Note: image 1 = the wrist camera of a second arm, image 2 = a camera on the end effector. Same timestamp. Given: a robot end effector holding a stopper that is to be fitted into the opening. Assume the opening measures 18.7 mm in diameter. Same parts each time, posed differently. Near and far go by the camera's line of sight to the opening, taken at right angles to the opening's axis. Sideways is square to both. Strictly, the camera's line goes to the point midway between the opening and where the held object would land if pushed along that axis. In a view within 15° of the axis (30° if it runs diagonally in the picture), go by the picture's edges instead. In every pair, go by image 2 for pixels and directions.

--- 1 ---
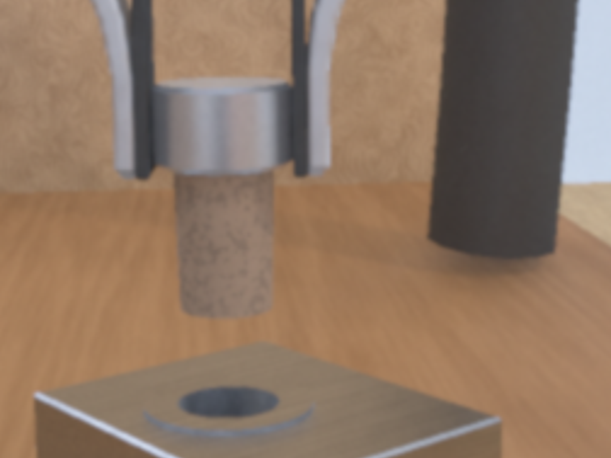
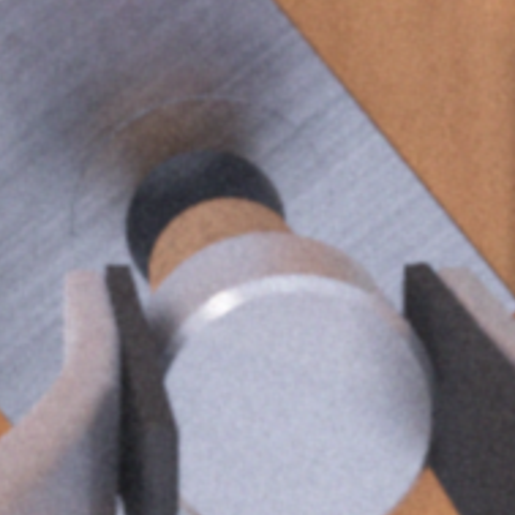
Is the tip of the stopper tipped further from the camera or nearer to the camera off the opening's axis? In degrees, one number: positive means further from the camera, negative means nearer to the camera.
0

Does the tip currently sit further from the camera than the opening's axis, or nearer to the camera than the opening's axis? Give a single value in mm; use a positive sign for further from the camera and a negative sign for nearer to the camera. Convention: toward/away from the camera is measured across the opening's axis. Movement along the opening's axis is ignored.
0
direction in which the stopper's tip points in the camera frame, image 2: [0.03, -0.18, 0.98]

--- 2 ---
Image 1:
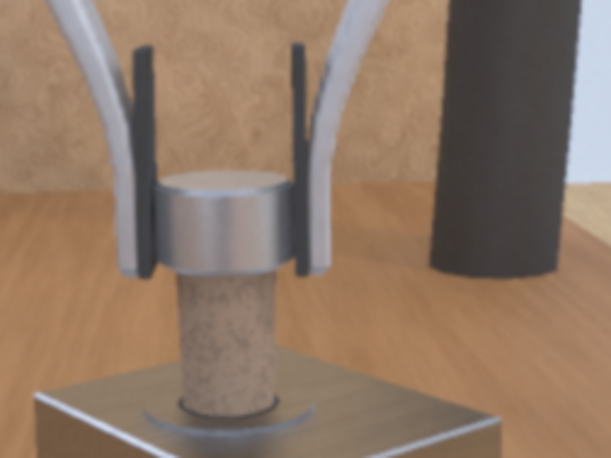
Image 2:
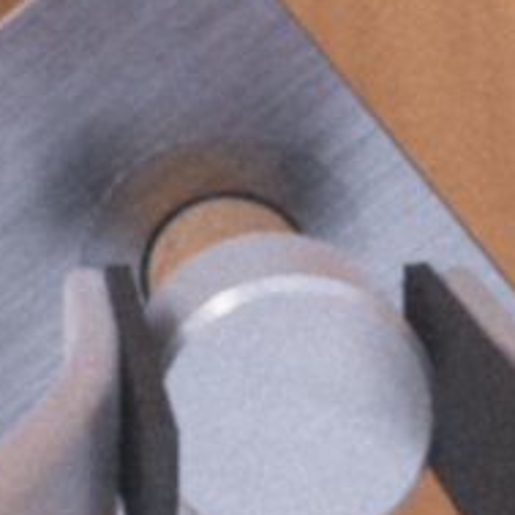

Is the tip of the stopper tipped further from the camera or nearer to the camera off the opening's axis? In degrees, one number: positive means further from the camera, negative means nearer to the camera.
0

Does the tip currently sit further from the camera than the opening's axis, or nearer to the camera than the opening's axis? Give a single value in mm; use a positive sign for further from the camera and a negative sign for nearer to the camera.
0
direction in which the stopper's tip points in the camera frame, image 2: [0.03, -0.18, 0.98]

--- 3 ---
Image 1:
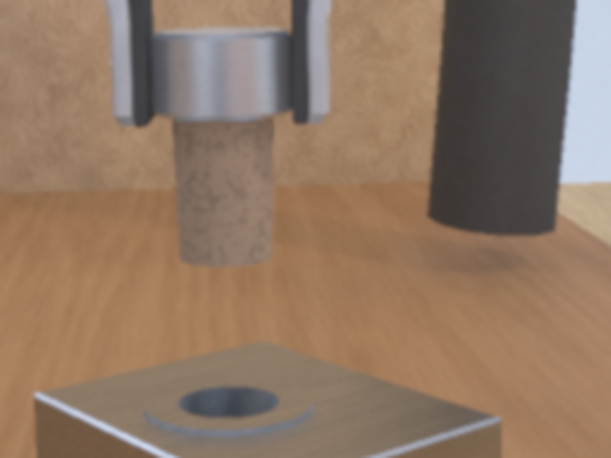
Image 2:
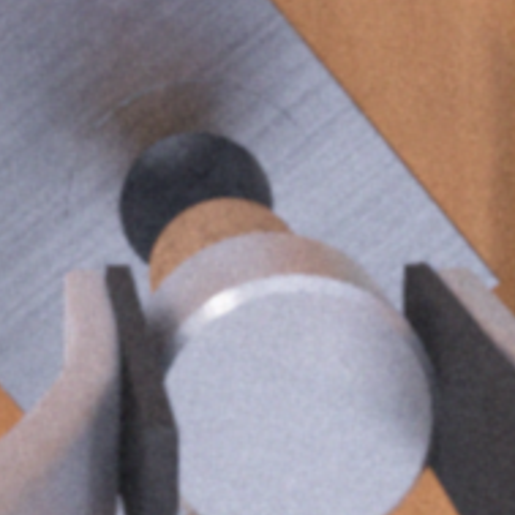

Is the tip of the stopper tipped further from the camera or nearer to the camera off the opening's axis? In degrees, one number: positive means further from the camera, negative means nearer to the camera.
0

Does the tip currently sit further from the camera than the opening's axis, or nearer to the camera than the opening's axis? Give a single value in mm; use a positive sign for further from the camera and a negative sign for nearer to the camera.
0
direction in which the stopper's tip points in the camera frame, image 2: [0.03, -0.18, 0.98]

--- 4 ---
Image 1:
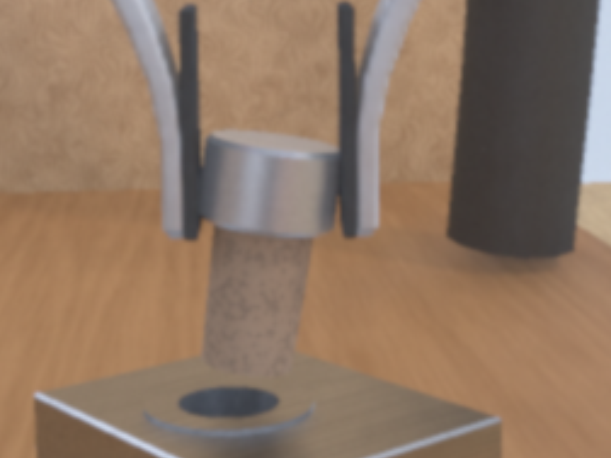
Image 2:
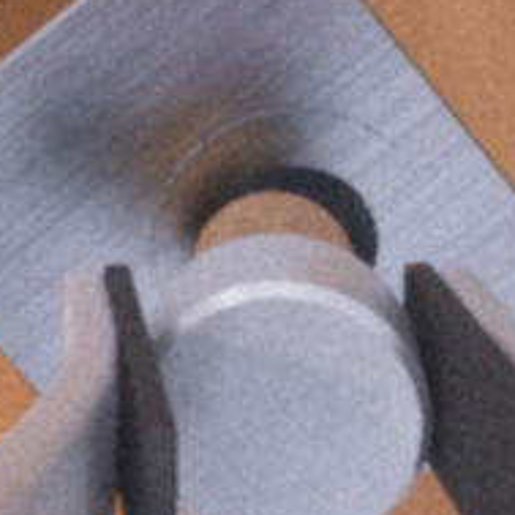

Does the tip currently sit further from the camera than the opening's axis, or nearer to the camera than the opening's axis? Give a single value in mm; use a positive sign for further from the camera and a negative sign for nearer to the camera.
-2
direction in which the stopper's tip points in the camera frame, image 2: [0.17, -0.21, 0.96]
